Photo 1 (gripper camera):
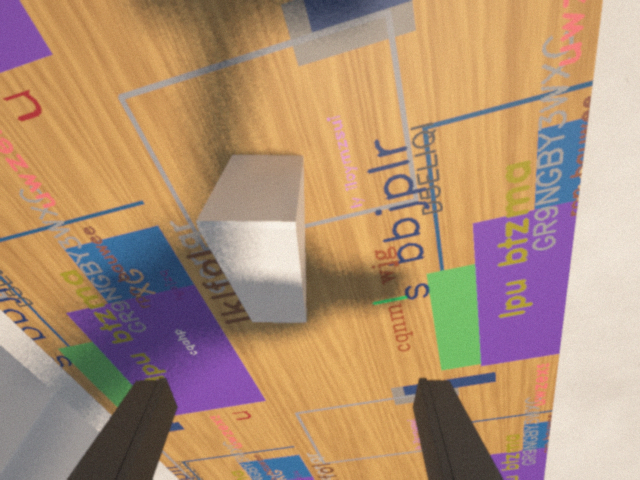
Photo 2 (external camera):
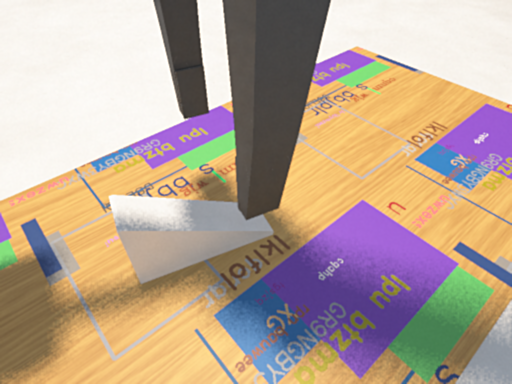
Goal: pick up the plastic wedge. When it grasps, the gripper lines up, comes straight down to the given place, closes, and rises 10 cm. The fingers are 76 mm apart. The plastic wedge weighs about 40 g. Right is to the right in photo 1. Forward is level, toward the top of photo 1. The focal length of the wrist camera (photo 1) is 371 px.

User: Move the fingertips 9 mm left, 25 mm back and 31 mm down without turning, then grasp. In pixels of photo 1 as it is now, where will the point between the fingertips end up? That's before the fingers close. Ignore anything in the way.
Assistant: (279, 362)

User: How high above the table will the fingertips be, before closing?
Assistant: 21 mm

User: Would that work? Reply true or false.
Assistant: false

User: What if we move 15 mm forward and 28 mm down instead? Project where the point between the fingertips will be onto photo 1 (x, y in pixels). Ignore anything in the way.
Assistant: (297, 295)

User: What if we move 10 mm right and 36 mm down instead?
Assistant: (324, 310)

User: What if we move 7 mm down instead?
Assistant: (295, 373)

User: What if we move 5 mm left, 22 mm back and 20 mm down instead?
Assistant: (286, 380)

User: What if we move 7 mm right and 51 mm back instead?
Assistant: (317, 470)

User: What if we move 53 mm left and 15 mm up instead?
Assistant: (100, 438)
